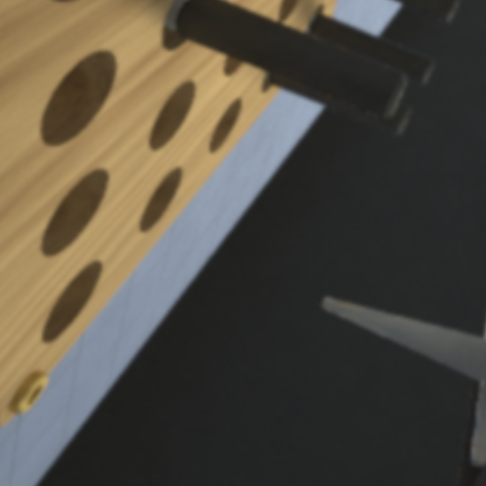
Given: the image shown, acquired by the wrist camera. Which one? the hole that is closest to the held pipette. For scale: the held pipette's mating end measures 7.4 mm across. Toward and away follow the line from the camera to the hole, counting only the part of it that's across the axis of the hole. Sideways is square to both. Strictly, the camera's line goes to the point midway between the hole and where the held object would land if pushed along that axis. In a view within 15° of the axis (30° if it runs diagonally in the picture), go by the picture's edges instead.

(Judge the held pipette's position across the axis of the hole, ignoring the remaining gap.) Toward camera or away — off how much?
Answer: 2.3 mm away from the camera.
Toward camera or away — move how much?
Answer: 2.3 mm toward the camera.
